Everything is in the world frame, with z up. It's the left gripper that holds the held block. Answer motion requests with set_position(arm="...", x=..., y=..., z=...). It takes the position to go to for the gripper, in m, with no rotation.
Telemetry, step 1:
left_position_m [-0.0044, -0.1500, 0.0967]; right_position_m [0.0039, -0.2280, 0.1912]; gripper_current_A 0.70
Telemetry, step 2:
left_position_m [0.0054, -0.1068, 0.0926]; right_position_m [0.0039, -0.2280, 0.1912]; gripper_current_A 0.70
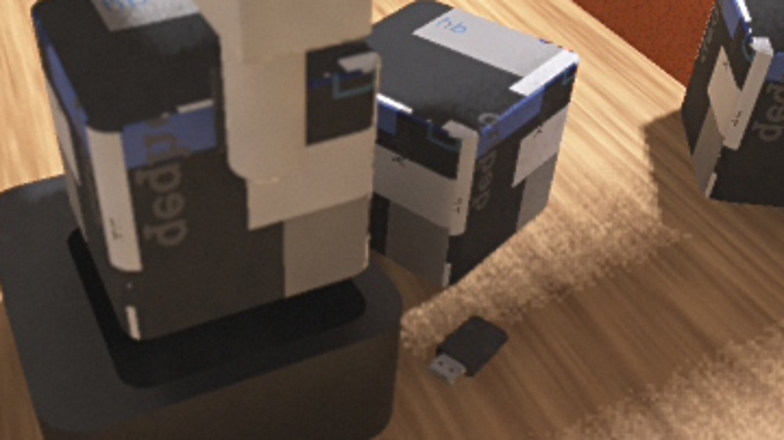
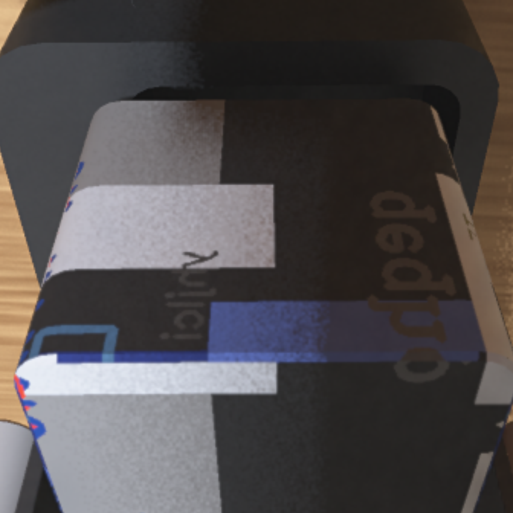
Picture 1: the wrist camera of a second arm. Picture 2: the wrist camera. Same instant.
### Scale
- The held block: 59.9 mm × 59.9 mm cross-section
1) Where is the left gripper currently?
[0.0054, -0.1068, 0.0926]
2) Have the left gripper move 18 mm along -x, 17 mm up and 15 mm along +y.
set_position(arm="left", x=-0.0126, y=-0.0918, z=0.1096)
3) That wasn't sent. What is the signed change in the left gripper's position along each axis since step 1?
[0.0098, 0.0432, -0.0041]
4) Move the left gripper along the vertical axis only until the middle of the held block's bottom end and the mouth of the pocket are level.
set_position(arm="left", x=0.0054, y=-0.1068, z=0.0846)
